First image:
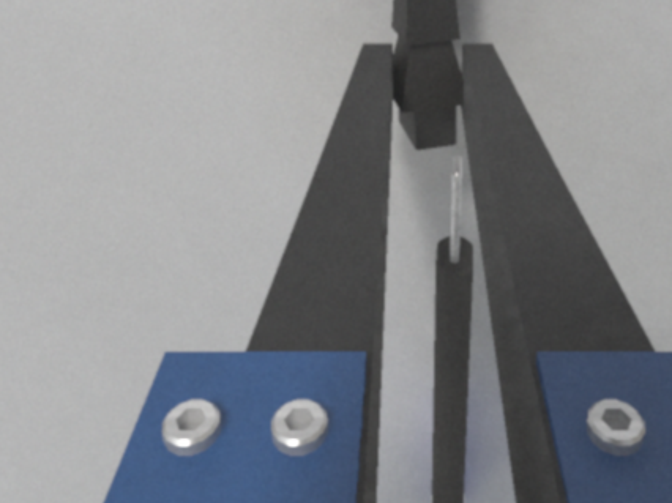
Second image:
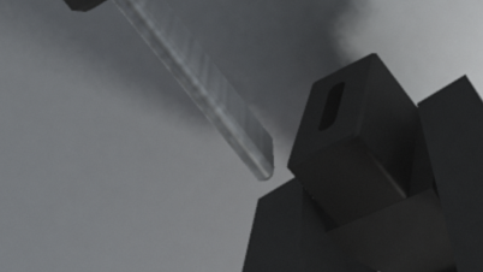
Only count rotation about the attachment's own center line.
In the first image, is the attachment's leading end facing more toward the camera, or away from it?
Away
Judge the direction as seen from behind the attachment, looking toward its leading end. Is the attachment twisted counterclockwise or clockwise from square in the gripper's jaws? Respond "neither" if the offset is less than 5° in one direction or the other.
Counterclockwise
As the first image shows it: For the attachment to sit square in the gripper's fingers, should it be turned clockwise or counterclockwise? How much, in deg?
Clockwise, 14.7°
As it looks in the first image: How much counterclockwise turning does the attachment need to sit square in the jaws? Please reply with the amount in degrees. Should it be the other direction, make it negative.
-14.7
